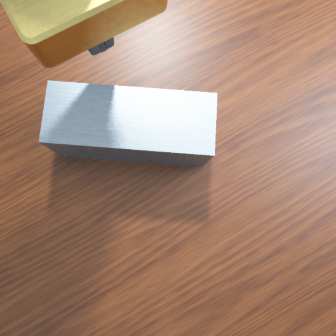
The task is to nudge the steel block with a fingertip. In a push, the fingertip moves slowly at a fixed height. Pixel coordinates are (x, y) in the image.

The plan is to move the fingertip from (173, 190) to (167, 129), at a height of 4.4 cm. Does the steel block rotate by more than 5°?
Yes
